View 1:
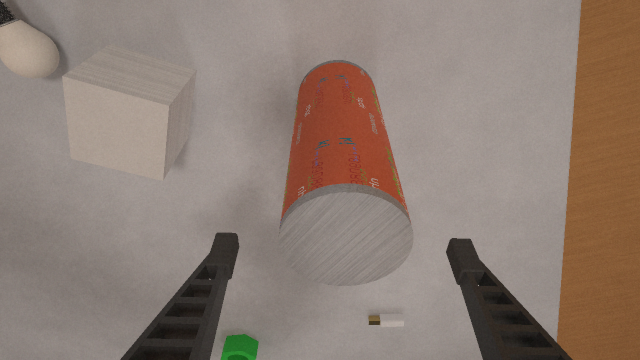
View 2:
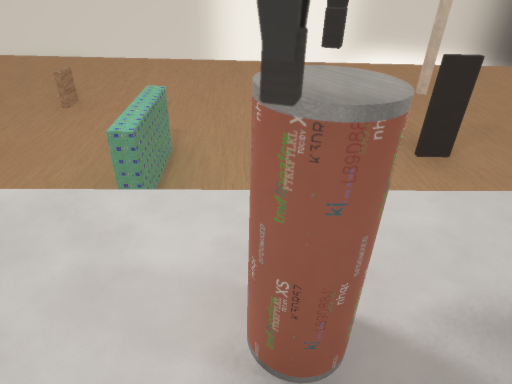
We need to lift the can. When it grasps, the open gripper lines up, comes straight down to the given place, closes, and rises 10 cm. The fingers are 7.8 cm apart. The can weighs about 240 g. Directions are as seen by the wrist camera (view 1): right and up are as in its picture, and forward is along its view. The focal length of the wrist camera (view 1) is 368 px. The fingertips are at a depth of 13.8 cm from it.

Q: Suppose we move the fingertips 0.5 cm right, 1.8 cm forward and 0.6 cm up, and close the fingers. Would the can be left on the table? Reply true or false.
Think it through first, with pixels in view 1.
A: Open fingertips: (260, 217) and (444, 222)
Their height above the table: 12.1 cm
Way in: clear.
The fingers overlap it by 1.3 cm from their tips.
Width at the pads: 5.2 cm
Once gripped, the pads press on it head-on.
Weight: about 240 g
Center of mass: (340, 151), 0.2 cm horizontally from the middle of where it's gripped
The pads can hold that.
Answer: false
